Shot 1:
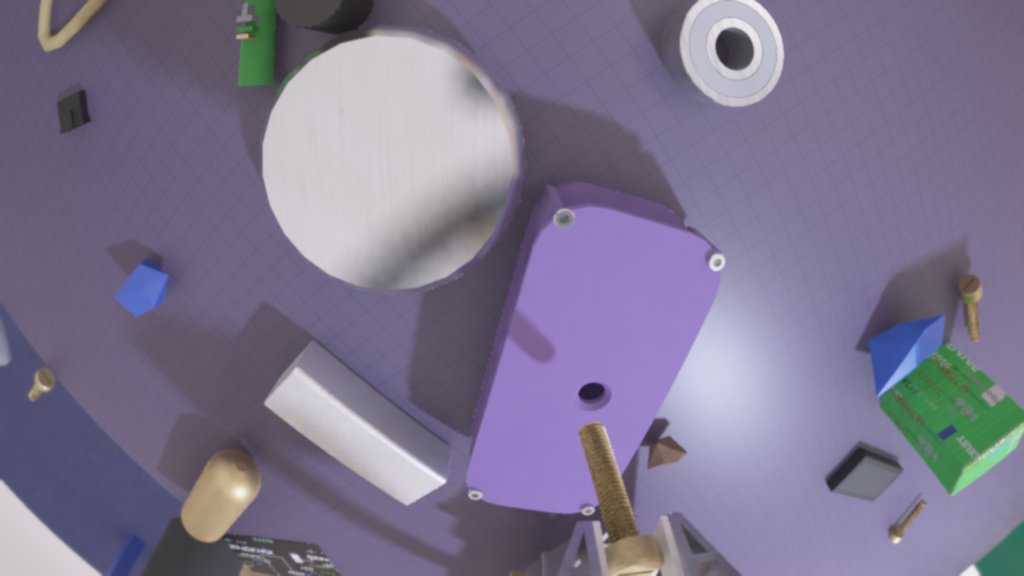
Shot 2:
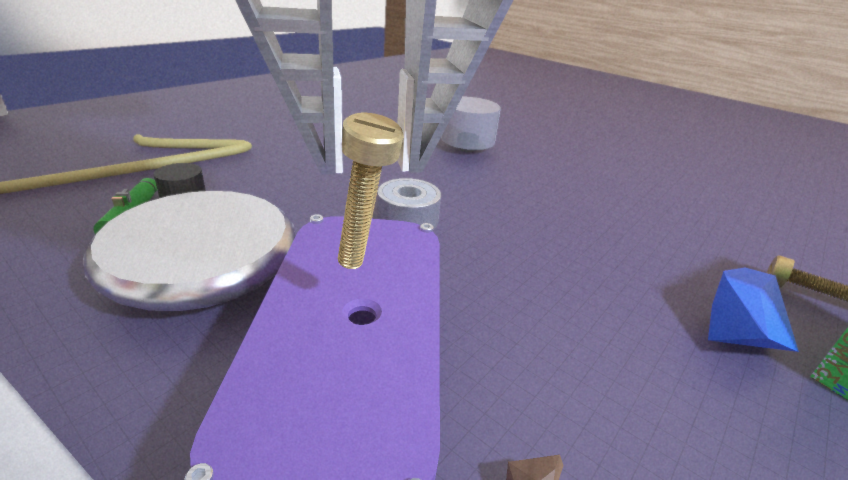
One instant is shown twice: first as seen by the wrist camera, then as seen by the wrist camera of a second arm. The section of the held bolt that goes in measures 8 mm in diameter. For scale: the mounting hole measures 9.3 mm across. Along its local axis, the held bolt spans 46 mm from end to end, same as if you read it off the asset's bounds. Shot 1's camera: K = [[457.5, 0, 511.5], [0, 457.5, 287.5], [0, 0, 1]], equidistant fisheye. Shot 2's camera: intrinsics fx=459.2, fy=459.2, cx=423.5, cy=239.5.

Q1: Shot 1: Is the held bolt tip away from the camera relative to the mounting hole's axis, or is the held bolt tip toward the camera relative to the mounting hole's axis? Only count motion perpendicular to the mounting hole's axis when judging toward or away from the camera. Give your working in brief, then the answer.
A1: Shot 1: leading end at (591, 429), mounting hole at (592, 396)
Shot 2: leading end at (350, 260), mounting hole at (362, 311)
Let g be the gap along the axis, d the offset away from shot 1's camera, and s the offset to the right in shot 1
s ≈ -2.6 mm
In shot 1 it looks 9.4 mm out along the axis: 0.65 g + 0.76 d + 0.01 s = 9.4
In shot 2 it looks 15.4 mm out along the axis: 0.75 g - 0.62 d + 0.24 s = 15.4
Solving: g = 18.5 mm, d = -3.4 mm
So: toward

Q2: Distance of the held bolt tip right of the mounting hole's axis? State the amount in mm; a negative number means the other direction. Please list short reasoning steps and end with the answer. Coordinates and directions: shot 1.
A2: Leading end at (591, 429), mounting hole at (592, 396)
Gap along the axis ≈ 18.5 mm
Pushed straight in, it lands at (583, 390)
Its miss has a component of 8.0 px left
Scale that way ≈ 3.06 px/mm
Offset = 8.0 / 3.06 = 2.6 mm
So: -2.6

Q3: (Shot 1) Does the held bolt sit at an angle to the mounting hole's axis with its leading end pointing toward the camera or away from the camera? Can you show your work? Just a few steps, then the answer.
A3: If it were straight, the held bolt would be seen about 44° from end-on
It's seen about 55° from end-on
Its tail end leans 55 - 44 = 11° away from the camera, so its leading end points toward the camera
So: toward
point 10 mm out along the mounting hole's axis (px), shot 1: (597, 416)
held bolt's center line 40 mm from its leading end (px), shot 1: (628, 552)
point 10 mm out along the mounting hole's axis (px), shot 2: (362, 287)
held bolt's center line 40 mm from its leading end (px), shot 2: (370, 146)
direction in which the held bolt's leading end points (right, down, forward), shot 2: [-0.23, 0.75, 0.62]
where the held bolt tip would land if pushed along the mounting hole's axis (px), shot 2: (350, 306)

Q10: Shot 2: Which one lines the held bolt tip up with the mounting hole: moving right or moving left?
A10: right

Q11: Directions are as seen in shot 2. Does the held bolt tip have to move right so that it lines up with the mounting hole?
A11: yes
